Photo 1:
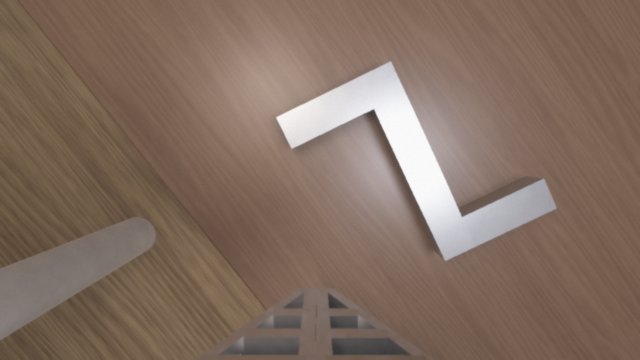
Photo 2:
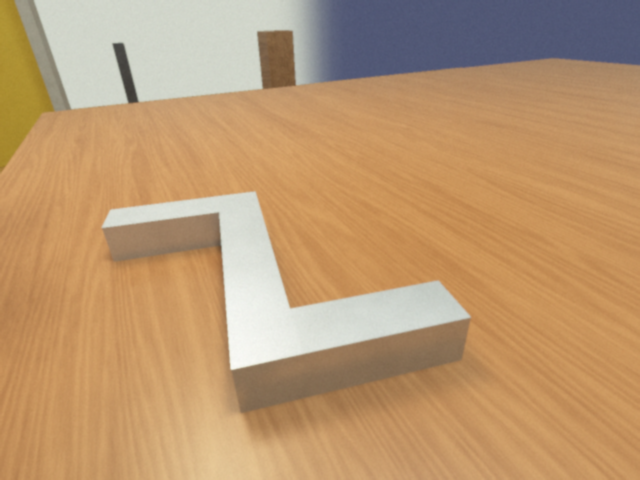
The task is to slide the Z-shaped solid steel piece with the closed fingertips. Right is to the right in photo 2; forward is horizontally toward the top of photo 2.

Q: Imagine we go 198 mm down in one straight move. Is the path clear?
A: No.
